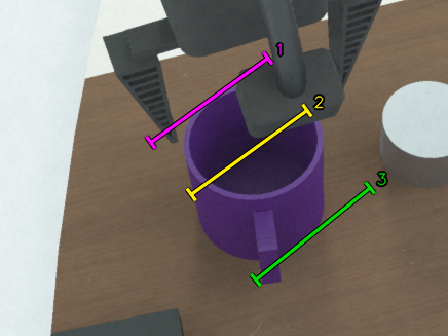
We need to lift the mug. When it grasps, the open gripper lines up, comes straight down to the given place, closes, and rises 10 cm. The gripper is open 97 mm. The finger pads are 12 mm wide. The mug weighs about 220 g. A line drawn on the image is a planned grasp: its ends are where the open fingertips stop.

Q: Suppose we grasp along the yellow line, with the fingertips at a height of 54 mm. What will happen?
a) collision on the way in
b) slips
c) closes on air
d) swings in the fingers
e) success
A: e
